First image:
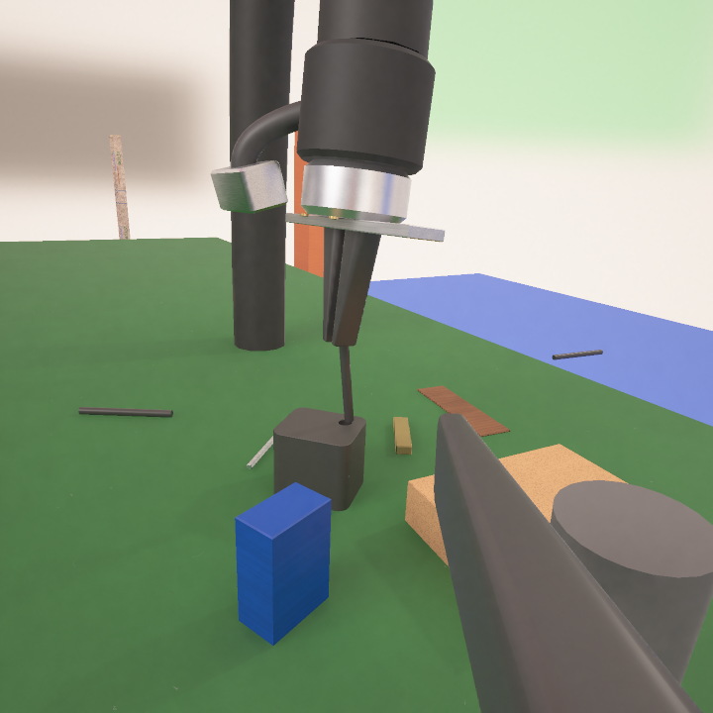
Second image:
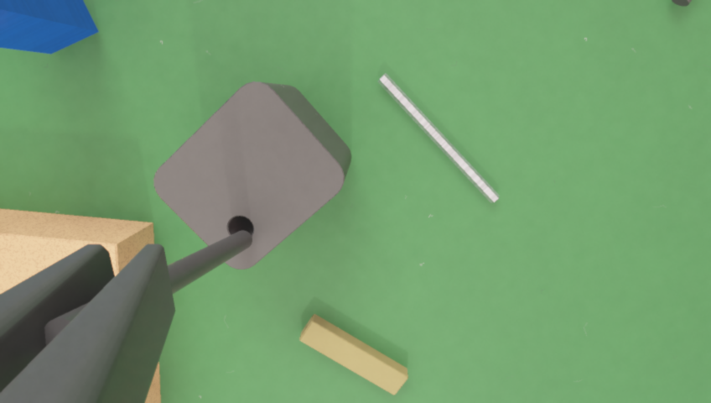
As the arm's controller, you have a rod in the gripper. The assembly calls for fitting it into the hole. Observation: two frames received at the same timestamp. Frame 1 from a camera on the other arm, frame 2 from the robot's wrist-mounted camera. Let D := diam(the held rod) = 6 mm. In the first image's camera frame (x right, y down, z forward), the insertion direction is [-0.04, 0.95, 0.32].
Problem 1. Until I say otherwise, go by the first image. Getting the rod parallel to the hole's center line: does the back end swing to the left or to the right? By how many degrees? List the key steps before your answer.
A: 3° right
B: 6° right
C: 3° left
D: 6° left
Tip at (349, 419)
30 mm back along its center line: (346, 377)
If it were straight, that would be at (351, 375)
The difference has a component of 4.7 px to the left
At about 1.64 px/mm, that's 4.7 / 1.64 = 2.9 mm
Its back end leans asin(2.9 / 30) = 6° that way, so its tip points to the right
Answer: B
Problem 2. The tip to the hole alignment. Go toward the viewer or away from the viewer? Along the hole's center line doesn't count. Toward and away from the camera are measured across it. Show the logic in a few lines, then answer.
The first image: tip at (349, 419), hole at (345, 422)
The second image: tip at (243, 239), hole at (240, 228)
Let g be the gap along the axis, d the offset away from the first image's camera, and s the offset to the right in the first image
s ≈ 2.6 mm
In the first image it looks 1.6 mm out along the axis: 0.9 g + 0.43 d = 1.6
In the second image it looks 3.1 mm across the axis (right is positive): 0.97 d + 0.25 s = 3.1
Solving: g = 0.6 mm, d = 2.5 mm
Answer: Toward
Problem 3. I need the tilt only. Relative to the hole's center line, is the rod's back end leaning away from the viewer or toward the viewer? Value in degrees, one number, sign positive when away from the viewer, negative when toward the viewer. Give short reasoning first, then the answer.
If it were straight, the rod would be seen about 65° from end-on
It's seen about 58° from end-on
Its back end leans 65 - 58 = 7° toward the viewer, so its tip points away from the viewer
Answer: -7
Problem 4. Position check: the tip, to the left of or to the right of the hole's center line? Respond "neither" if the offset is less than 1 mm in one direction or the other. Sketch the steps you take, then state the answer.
Tip at (349, 419), hole at (345, 422)
Gap along the axis ≈ 0.6 mm
Pushed straight in, it lands at (349, 420)
Its miss has a component of 4.1 px to the right
Scale that way ≈ 1.59 px/mm
Offset = 4.1 / 1.59 = 2.6 mm
Answer: Right
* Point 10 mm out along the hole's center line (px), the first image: (345, 407)
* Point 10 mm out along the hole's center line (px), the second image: (229, 239)
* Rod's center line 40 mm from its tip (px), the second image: (177, 275)
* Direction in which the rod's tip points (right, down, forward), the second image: [0.09, -0.10, 0.99]
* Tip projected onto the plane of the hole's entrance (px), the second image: (243, 239)
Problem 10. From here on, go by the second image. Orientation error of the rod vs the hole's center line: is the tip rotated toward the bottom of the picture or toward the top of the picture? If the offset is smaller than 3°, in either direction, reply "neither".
Down
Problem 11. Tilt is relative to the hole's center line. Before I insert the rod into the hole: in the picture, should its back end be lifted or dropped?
Dropped
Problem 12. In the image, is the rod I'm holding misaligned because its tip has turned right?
Yes
